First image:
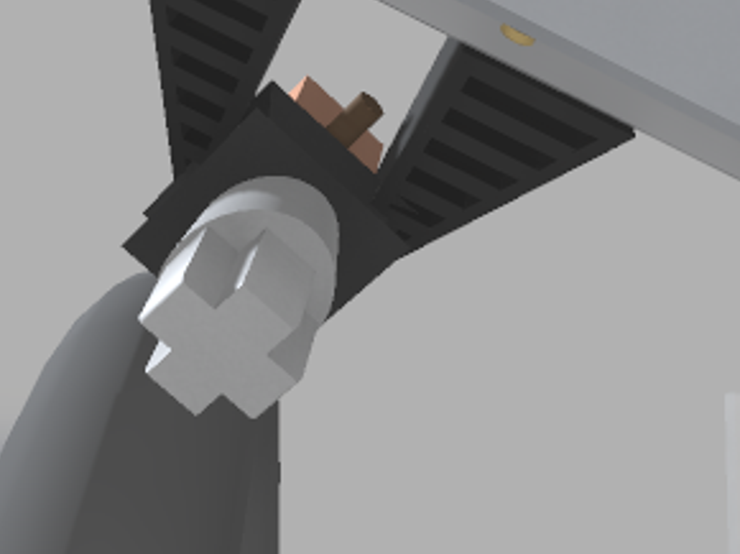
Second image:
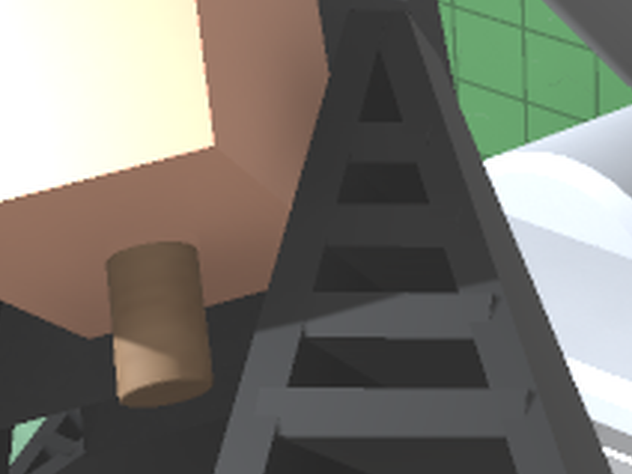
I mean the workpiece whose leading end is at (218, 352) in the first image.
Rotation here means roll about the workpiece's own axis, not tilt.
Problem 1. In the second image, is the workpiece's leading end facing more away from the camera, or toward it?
Away
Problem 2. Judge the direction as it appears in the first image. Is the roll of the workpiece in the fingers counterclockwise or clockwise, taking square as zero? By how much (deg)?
Clockwise, 17°
